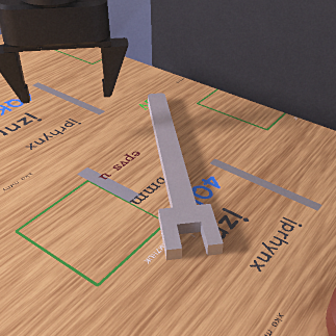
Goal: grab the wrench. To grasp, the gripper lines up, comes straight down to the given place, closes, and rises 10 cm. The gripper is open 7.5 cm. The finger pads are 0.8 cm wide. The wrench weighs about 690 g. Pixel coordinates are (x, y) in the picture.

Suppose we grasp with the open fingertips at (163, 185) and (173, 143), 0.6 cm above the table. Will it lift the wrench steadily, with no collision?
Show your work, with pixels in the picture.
Way in: a finger hits the wrench at (169, 134).
Answer: No.
